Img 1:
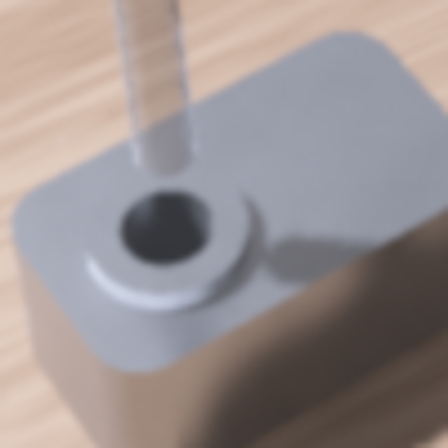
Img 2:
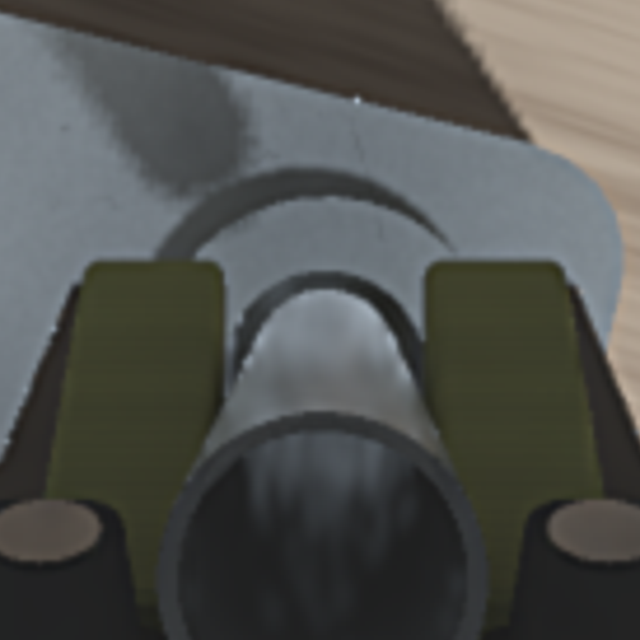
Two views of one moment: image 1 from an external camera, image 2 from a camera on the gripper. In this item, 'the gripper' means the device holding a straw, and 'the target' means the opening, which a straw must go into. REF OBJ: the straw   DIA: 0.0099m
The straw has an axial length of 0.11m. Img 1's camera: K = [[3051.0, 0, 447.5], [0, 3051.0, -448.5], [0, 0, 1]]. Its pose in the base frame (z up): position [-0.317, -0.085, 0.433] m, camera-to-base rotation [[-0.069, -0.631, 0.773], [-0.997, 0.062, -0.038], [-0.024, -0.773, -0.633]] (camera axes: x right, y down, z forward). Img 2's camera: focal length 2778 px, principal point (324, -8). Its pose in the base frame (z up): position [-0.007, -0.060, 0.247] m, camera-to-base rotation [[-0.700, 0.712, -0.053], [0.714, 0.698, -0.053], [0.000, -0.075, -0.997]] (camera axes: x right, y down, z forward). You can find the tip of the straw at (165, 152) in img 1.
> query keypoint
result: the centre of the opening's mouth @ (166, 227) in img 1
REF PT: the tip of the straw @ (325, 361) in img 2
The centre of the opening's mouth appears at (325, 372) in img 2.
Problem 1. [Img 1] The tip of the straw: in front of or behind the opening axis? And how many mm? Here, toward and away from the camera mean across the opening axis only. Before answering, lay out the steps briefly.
Tip at (165, 152), opening at (166, 227)
Gap along the axis ≈ 20.5 mm
Pushed straight in, it lands at (175, 234)
Its miss has a component of 7.8 px toward the viewer
Scale that way ≈ 4.88 px/mm
Offset = 7.8 / 4.88 = 1.6 mm
So: in front, 1.6 mm
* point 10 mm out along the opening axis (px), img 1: (161, 188)
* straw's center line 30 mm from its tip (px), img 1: (149, 25)
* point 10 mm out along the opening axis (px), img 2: (325, 381)
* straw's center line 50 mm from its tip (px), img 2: (324, 418)
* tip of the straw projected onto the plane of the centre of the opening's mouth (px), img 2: (325, 345)
